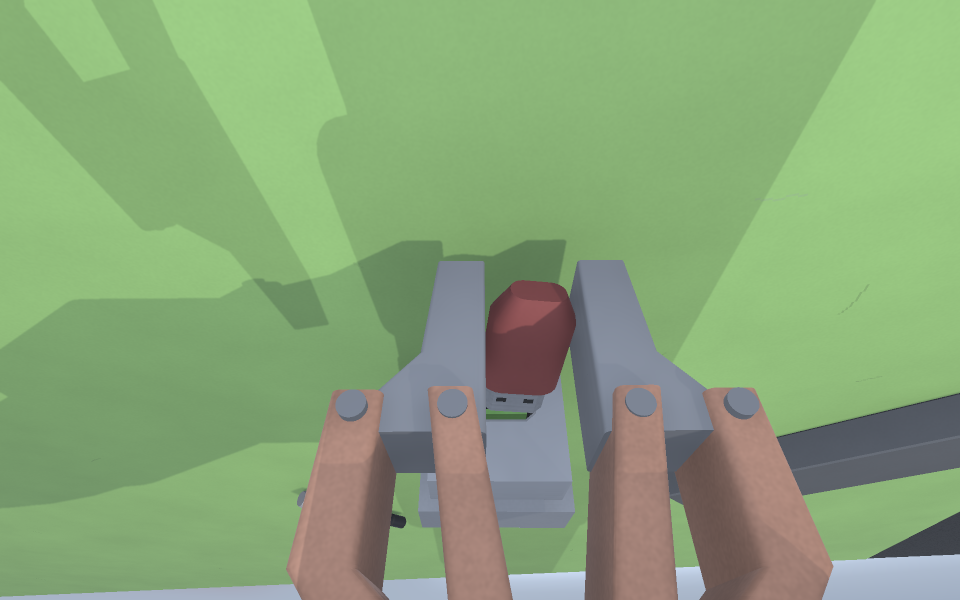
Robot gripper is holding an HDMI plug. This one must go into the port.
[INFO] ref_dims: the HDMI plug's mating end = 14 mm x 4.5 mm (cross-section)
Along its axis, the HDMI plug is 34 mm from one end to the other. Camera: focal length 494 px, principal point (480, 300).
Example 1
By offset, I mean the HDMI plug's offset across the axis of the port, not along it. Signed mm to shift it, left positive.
1.1 mm
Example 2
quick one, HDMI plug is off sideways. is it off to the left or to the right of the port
to the right
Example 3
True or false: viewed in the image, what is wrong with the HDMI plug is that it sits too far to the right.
True
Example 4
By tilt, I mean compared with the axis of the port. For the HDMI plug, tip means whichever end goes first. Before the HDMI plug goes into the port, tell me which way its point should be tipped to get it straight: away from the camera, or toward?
Away
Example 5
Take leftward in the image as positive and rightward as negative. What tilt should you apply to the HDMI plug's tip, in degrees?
-3°
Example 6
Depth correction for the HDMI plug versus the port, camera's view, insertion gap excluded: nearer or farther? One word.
farther
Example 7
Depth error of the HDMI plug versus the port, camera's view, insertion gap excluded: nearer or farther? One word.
nearer
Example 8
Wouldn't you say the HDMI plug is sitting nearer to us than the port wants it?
Yes
